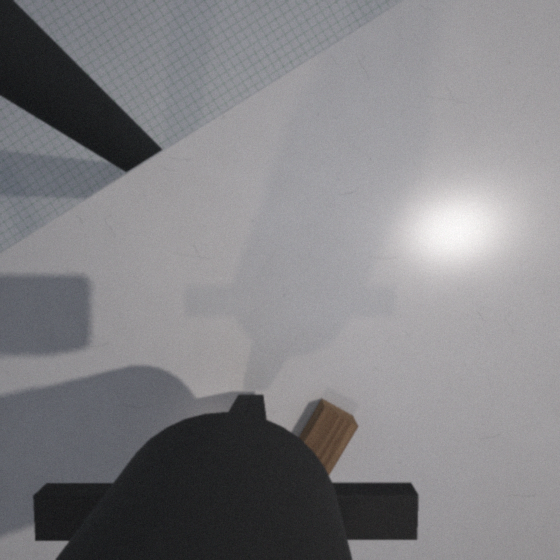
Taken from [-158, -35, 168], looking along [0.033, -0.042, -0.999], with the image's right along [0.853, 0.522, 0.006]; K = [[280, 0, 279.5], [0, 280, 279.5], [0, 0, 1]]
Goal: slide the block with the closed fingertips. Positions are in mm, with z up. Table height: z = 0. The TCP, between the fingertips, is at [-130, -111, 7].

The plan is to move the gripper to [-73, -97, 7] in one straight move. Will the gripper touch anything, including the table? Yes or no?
Yes

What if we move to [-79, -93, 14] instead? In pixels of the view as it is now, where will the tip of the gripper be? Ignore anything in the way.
[343, 424]
